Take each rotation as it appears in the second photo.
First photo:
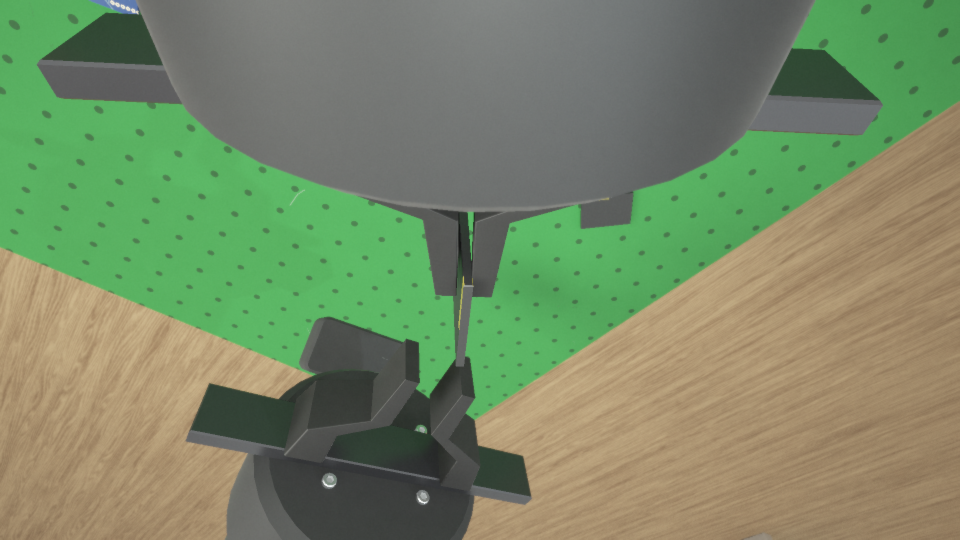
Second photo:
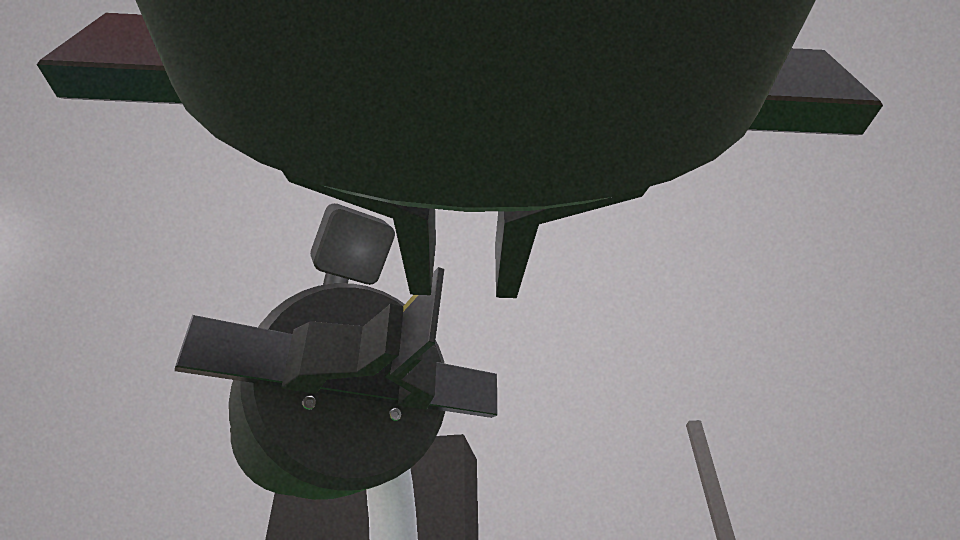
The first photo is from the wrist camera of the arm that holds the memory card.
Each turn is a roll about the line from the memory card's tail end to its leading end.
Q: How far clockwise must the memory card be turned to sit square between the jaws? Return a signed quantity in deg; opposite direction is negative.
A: -4
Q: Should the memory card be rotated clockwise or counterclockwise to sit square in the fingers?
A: counterclockwise
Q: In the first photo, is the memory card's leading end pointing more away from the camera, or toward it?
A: away
